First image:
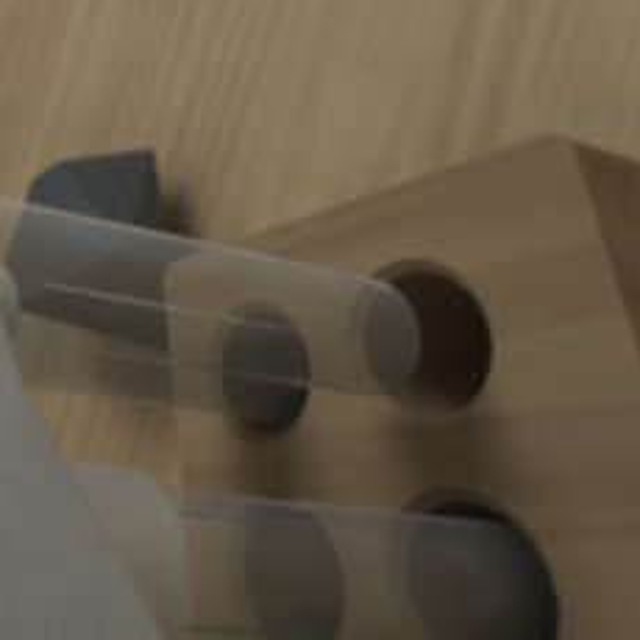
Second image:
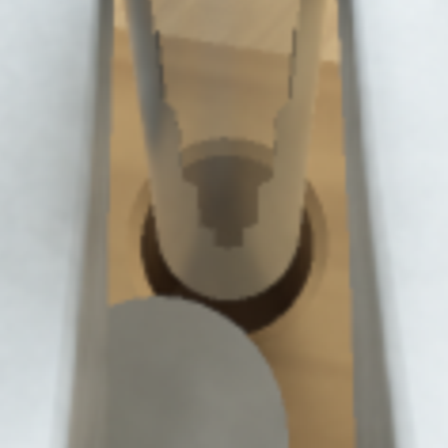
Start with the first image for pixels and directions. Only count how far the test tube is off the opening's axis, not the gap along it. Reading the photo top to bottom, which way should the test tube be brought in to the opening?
Toward the top
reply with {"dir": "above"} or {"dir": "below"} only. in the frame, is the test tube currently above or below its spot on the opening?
{"dir": "below"}
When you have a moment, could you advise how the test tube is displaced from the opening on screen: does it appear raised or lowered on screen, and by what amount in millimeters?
Lowered, 0.7 mm
